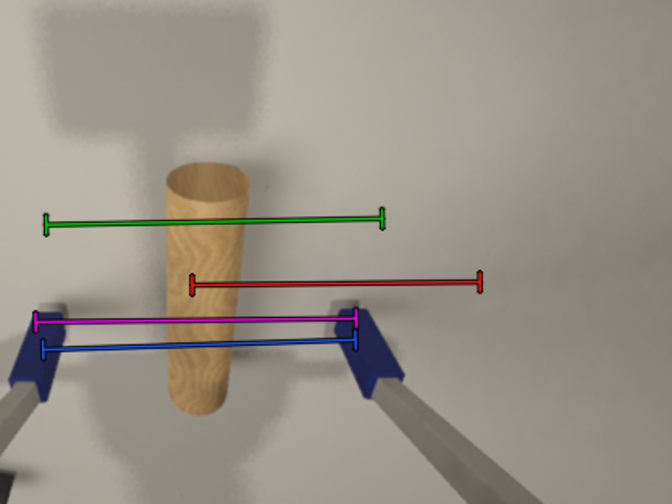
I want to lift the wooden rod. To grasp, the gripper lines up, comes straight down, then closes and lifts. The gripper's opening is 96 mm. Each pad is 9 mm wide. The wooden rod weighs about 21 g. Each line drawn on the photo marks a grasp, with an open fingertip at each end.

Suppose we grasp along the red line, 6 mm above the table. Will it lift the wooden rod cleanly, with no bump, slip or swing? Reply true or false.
false
